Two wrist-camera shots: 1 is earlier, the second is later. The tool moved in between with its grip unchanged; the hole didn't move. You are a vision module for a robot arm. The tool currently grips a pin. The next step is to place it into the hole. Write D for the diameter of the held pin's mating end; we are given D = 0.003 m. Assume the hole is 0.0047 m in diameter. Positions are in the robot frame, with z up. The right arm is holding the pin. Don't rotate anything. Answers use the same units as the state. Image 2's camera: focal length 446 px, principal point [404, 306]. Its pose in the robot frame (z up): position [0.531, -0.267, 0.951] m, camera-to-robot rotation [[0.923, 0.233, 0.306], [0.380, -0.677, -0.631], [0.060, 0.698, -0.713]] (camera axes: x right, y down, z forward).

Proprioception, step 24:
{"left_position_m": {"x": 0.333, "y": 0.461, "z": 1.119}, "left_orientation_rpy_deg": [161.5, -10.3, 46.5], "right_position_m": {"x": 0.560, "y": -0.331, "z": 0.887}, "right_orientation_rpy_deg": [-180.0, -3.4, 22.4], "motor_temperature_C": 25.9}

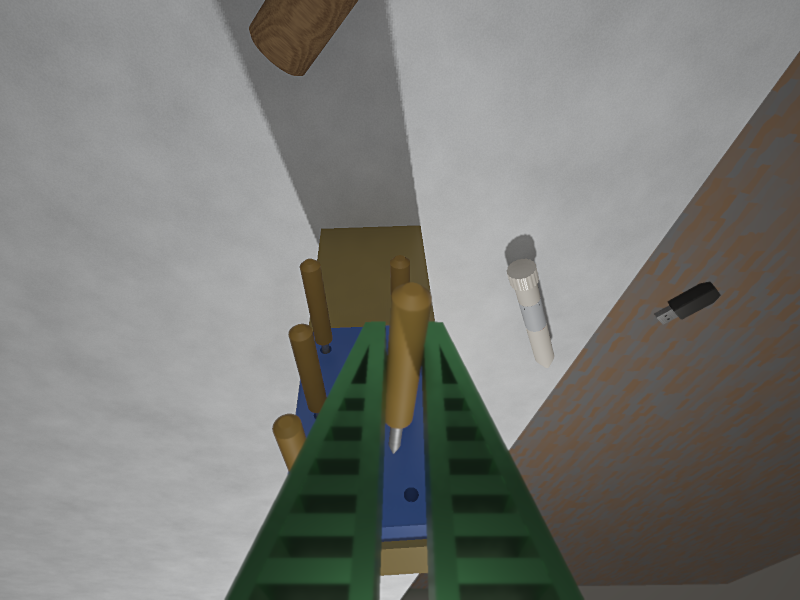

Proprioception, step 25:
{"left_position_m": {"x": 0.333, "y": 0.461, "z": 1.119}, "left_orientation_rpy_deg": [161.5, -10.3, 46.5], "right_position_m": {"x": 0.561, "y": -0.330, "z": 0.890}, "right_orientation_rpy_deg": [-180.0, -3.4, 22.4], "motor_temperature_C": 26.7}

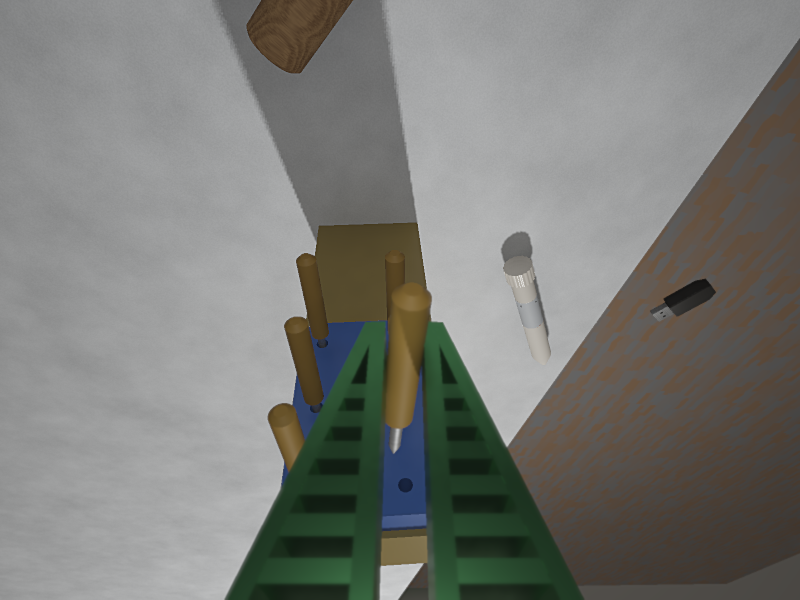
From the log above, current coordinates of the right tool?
{"x": 0.561, "y": -0.330, "z": 0.890}
